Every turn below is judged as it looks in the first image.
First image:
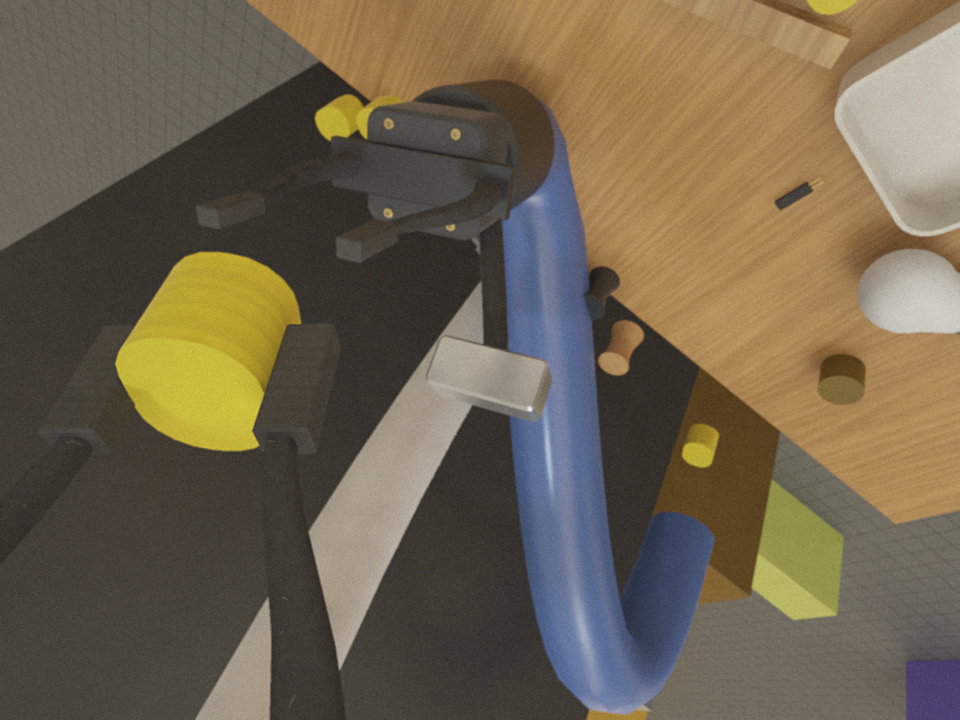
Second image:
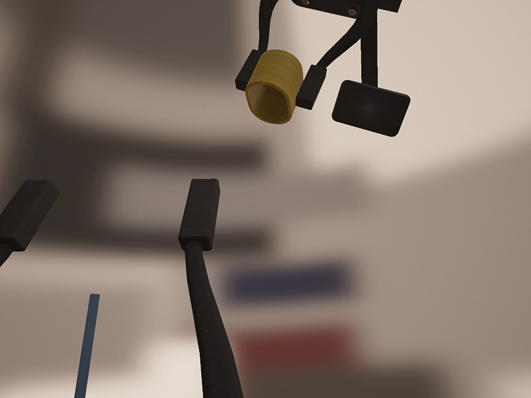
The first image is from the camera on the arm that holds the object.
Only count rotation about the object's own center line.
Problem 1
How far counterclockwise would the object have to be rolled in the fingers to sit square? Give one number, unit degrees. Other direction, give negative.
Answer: 7

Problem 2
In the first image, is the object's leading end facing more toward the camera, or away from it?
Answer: Away

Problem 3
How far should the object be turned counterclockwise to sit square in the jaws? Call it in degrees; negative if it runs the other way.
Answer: 7
